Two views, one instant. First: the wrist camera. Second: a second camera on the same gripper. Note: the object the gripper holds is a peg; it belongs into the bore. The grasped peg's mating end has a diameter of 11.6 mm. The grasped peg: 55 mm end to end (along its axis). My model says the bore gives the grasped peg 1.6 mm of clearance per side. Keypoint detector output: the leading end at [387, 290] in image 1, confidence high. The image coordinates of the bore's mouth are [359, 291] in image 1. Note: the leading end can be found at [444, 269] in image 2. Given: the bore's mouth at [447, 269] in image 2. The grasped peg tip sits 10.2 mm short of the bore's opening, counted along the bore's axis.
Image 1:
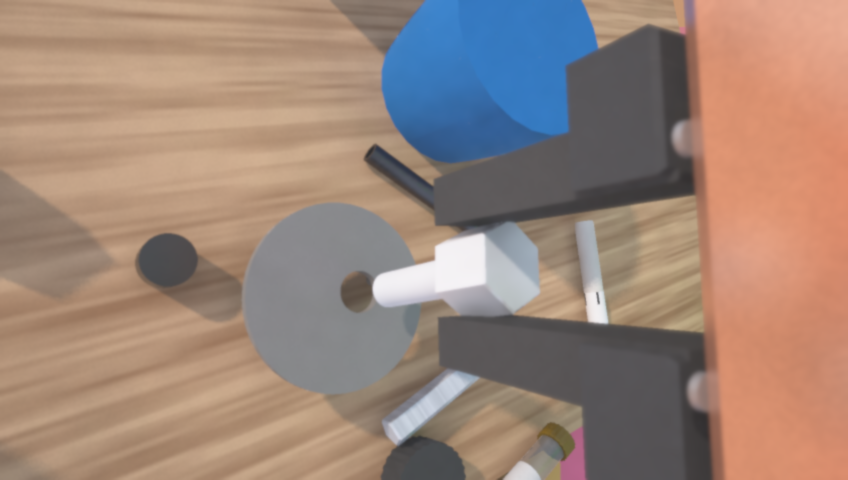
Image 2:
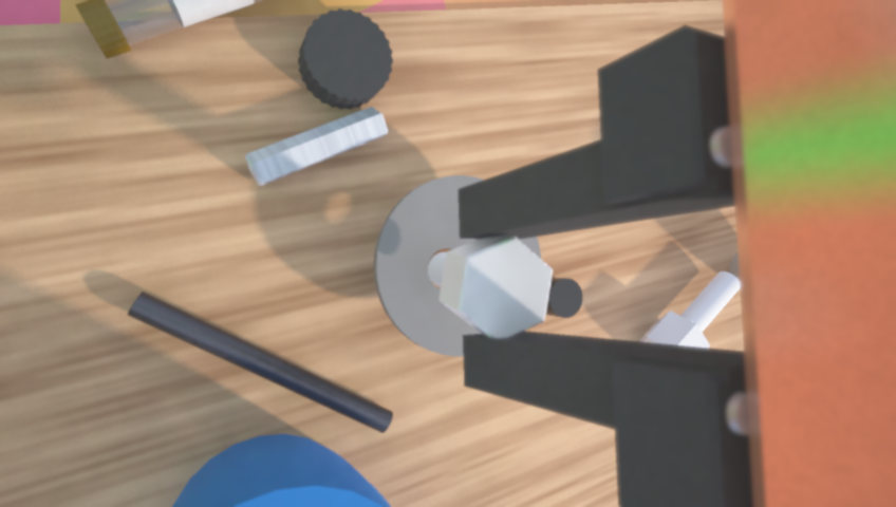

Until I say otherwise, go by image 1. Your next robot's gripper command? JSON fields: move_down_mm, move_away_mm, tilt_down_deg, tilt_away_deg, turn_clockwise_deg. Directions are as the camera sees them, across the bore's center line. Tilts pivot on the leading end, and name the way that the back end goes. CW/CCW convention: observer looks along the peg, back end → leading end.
{"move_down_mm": -0.3, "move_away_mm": -5.2, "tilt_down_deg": 4, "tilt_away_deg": -7, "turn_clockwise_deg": 0}
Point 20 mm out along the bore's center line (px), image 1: [388, 289]
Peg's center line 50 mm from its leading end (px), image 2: [499, 287]
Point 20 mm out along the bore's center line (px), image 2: [471, 269]
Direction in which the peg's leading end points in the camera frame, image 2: [-0.27, -0.06, 0.96]
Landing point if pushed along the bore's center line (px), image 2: [433, 269]
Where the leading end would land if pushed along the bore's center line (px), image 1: [372, 291]
